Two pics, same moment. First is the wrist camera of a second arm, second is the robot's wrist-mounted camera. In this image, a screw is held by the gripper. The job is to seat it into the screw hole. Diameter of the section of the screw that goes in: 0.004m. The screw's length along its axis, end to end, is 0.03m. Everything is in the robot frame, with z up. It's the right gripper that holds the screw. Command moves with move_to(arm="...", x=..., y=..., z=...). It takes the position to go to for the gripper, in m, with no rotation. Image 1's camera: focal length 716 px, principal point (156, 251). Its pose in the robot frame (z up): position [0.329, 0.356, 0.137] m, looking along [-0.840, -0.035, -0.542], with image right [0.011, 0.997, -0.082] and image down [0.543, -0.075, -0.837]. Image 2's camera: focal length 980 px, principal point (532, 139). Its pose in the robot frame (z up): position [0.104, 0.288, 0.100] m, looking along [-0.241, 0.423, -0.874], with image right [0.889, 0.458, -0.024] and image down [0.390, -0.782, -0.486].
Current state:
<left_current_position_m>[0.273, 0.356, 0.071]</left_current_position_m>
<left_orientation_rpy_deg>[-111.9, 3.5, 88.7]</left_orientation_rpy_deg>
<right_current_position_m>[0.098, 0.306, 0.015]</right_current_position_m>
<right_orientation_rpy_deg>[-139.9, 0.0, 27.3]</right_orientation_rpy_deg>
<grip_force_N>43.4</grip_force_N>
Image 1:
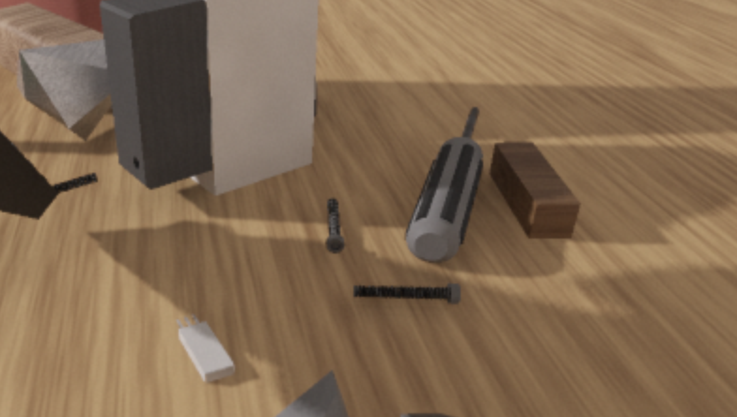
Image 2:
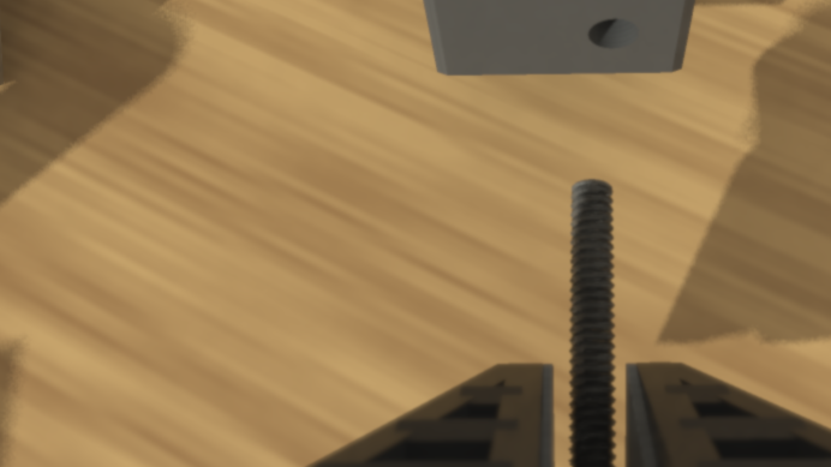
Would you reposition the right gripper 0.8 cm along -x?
move_to(arm="right", x=0.090, y=0.306, z=0.015)
